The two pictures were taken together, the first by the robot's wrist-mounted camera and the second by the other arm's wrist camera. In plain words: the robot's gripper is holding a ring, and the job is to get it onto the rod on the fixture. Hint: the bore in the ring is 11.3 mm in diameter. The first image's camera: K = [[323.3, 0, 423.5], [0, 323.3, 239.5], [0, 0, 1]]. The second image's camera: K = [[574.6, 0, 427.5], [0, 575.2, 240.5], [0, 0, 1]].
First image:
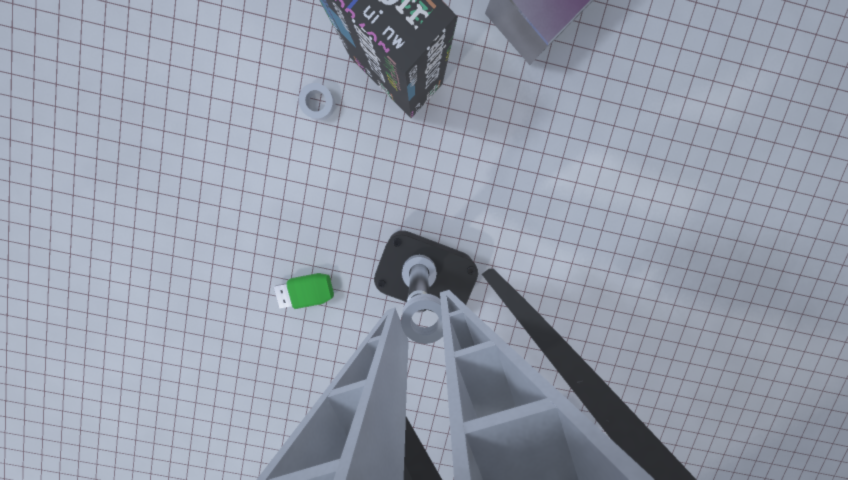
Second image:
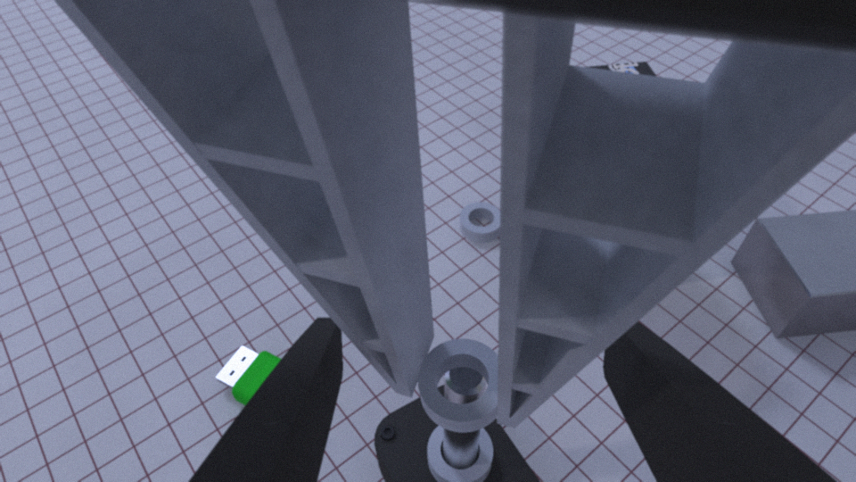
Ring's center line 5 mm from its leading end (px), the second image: [462, 380]
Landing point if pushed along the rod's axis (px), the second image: [462, 394]

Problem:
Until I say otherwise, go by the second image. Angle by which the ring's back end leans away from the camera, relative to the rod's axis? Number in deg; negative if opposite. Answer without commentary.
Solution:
-3

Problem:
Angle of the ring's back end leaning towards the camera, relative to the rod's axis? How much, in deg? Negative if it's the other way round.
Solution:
+3
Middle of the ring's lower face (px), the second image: [462, 390]
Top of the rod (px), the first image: [419, 302]

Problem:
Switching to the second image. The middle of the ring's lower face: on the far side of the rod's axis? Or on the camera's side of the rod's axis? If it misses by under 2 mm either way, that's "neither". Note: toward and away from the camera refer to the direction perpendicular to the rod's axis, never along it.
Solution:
Camera's side

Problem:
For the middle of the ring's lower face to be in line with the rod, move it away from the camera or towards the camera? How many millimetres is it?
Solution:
5.2 mm away
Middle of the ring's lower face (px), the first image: [425, 314]
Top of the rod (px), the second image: [466, 373]
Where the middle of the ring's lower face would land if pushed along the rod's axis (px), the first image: [424, 313]

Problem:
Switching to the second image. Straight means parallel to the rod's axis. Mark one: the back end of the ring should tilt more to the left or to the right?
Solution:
right

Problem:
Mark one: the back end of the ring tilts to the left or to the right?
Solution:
left
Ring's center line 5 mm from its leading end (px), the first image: [425, 320]

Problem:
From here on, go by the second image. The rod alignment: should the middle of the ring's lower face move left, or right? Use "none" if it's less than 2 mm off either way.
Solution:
none
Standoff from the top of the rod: 1.8 mm

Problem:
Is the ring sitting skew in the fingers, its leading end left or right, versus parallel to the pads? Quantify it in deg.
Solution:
0°
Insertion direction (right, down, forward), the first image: [-0.01, -0.16, 0.99]
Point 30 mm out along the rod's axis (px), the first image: [419, 335]
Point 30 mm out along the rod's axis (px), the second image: [472, 295]

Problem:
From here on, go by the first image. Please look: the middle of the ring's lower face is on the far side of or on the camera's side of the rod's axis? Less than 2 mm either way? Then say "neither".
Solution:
Far side
